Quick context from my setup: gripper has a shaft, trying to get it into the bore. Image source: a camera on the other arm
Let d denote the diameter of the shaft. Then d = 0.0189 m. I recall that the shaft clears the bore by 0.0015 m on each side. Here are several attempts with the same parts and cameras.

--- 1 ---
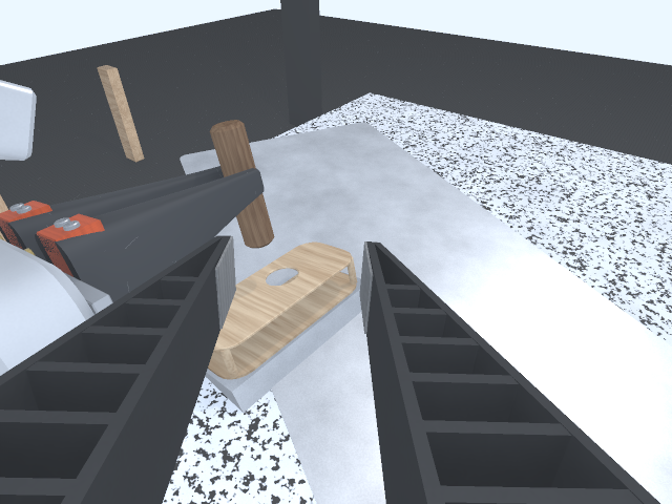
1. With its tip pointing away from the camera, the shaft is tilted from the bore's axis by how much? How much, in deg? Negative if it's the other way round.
0.0
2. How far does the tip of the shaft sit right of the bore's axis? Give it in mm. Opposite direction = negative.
-7.2
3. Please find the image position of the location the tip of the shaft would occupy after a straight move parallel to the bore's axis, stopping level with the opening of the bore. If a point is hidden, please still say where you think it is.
(270, 277)

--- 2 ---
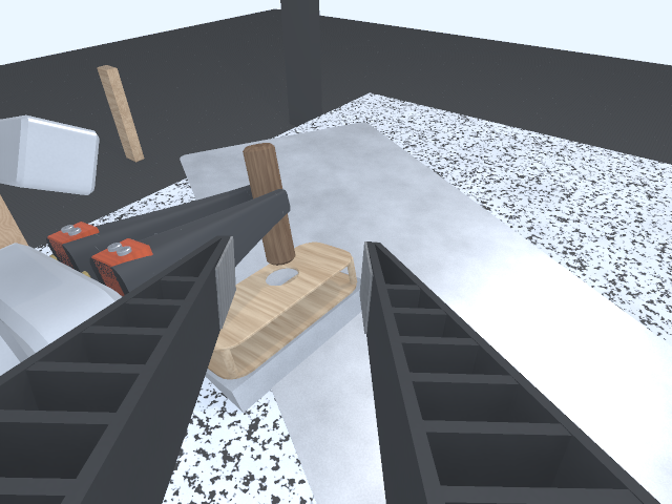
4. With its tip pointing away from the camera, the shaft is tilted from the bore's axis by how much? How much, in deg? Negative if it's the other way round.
-6.6
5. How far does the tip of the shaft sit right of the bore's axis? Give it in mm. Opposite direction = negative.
+2.7
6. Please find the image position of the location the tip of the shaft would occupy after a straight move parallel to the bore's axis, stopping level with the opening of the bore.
(285, 272)

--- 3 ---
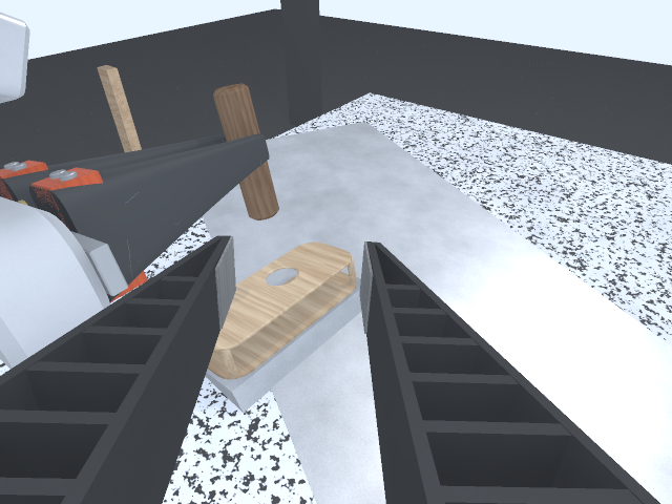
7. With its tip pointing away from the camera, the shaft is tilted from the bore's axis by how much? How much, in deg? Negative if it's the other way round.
0.0
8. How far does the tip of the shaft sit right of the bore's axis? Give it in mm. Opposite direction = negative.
0.0
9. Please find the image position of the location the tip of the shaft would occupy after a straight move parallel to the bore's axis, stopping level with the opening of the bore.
(281, 275)

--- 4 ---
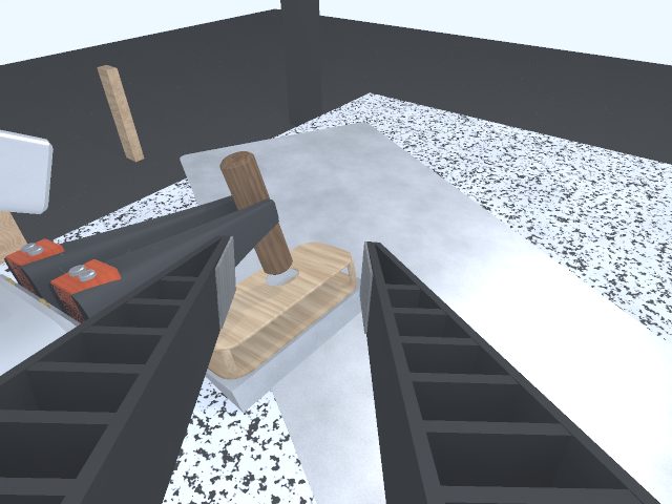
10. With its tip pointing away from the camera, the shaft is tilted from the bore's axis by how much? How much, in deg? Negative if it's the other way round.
+4.3
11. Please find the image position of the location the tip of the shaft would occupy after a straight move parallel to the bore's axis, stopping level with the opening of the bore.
(283, 283)

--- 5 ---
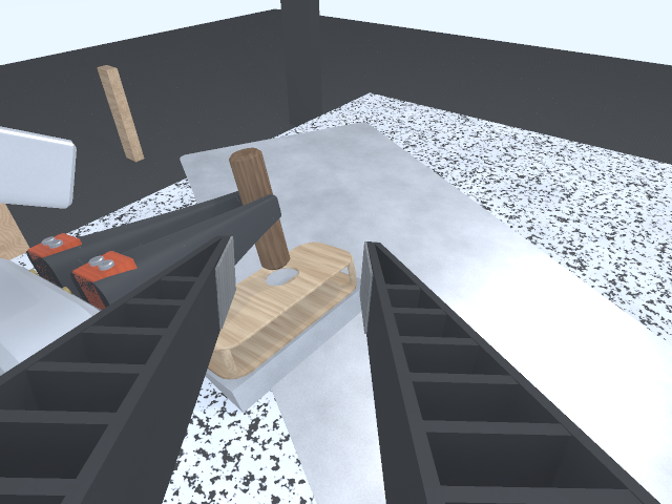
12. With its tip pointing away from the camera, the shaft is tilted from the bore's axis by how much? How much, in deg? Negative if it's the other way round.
+0.3
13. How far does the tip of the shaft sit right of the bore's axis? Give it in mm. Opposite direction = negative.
-1.1
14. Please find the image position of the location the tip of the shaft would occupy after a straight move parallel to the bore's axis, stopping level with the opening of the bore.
(279, 276)

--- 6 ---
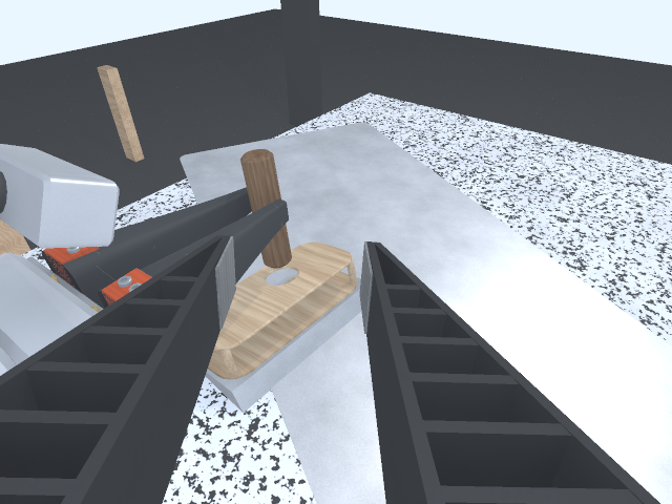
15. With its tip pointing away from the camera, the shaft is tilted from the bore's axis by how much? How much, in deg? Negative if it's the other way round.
+3.6
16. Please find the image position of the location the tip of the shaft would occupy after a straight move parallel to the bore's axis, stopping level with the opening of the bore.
(280, 270)

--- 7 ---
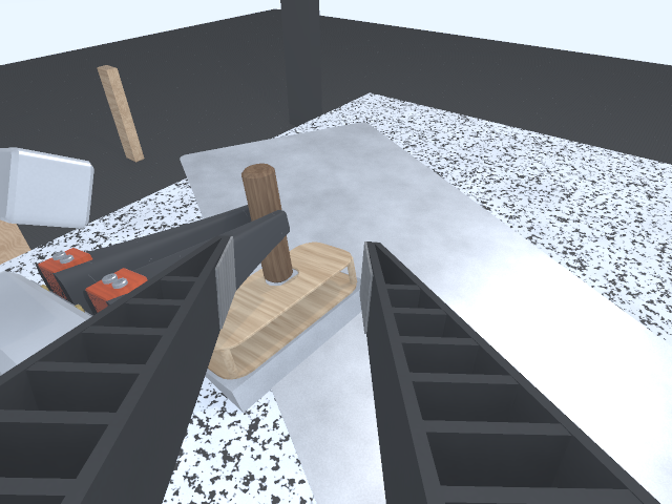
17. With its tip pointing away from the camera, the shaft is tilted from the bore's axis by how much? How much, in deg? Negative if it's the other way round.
+4.1
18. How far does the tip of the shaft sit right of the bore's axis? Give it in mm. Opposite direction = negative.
-1.7
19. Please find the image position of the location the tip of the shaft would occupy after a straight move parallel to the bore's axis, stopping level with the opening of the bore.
(279, 277)

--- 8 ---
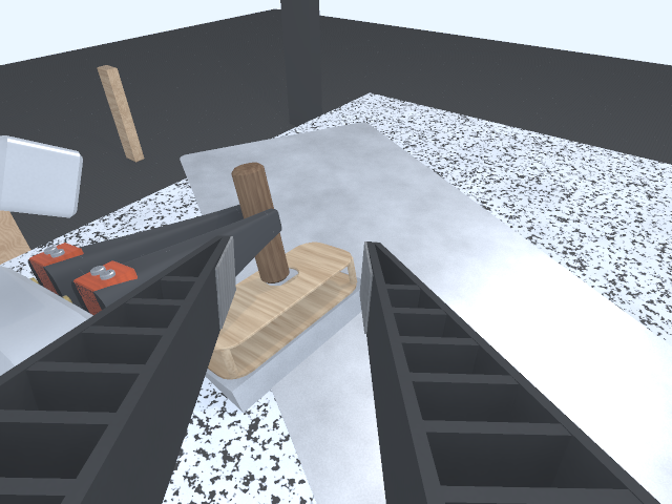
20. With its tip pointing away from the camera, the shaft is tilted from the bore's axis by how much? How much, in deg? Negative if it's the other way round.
-1.6
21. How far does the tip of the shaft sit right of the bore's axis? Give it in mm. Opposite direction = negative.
-3.9
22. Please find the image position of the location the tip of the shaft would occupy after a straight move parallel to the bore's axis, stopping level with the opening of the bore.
(276, 279)
